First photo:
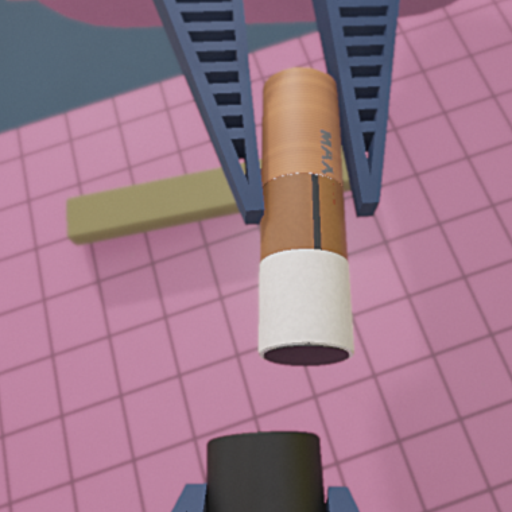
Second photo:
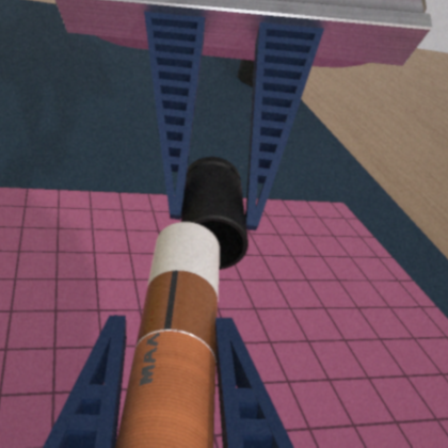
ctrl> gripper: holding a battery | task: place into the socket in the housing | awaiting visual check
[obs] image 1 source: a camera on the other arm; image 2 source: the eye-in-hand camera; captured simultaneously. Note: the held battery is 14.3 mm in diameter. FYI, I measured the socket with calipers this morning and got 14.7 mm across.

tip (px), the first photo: [306, 357]
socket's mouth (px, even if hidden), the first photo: [263, 438]
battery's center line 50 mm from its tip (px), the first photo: [299, 89]
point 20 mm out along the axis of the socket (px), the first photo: [258, 308]
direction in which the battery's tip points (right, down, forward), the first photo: [0.00, 0.86, -0.50]
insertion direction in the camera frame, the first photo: [0.05, 0.87, -0.50]
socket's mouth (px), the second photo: [214, 244]
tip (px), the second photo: [187, 246]
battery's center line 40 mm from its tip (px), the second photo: [165, 437]
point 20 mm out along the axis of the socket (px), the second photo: [216, 311]
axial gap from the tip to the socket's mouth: 10.0 mm
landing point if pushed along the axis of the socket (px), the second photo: [188, 217]
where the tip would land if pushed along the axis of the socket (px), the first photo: [312, 429]

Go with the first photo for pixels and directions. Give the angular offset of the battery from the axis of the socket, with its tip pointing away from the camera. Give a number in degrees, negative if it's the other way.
0

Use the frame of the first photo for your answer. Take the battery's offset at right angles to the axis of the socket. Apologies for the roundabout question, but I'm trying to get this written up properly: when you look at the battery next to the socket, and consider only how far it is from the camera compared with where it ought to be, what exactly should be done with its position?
Move it farther from the camera

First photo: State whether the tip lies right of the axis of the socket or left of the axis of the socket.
right

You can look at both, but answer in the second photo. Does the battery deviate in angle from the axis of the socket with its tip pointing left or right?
right

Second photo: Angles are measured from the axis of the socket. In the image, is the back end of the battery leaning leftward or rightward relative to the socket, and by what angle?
Leftward, 3°

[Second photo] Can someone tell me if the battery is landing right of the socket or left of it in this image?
It's landing left of it.
